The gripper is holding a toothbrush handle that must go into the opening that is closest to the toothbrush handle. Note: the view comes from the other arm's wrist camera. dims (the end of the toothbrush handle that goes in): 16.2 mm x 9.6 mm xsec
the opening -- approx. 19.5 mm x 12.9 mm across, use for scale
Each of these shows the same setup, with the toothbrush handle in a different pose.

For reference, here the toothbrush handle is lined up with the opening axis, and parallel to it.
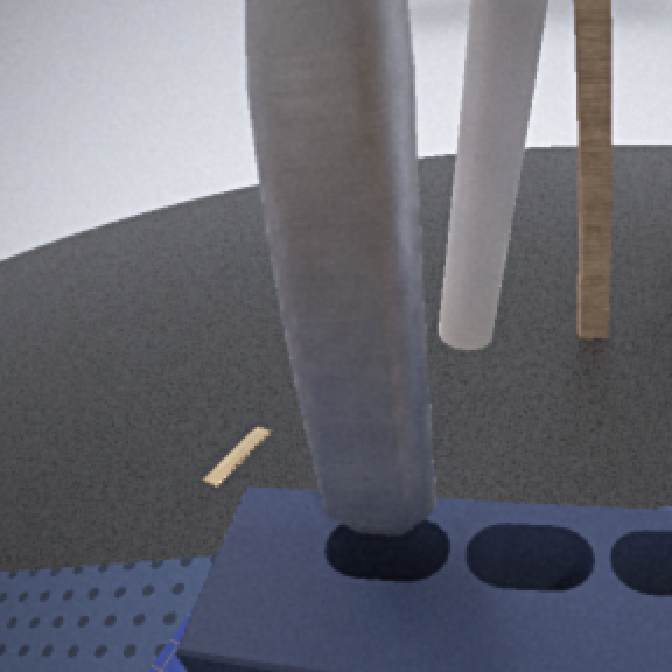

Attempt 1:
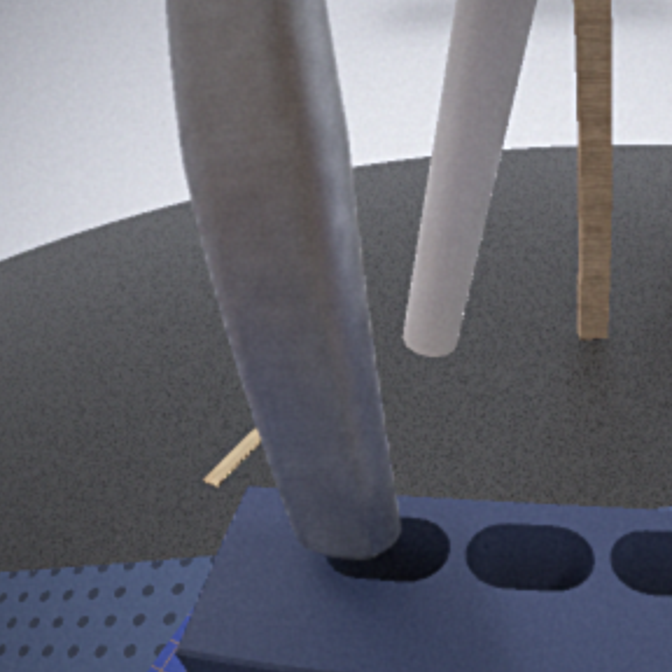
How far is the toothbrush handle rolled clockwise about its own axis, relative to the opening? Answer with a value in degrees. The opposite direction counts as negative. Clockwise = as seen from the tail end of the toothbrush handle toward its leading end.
0

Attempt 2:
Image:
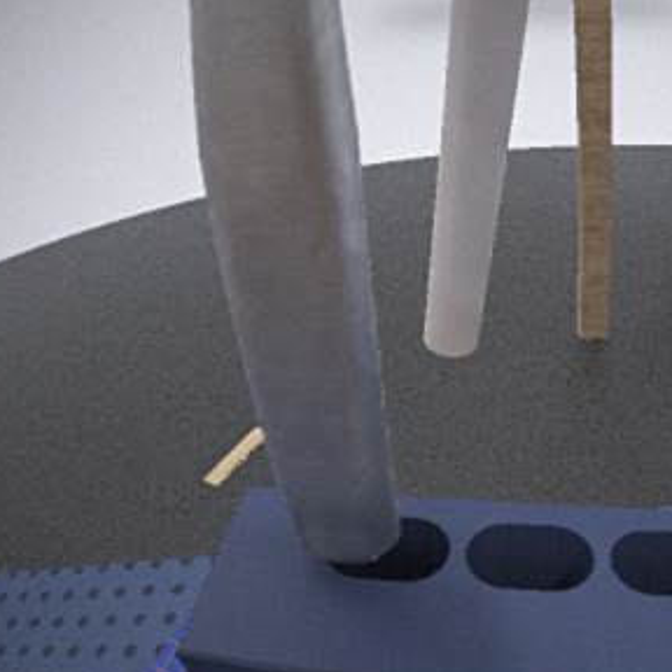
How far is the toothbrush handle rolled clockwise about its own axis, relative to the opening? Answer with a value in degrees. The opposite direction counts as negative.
-2
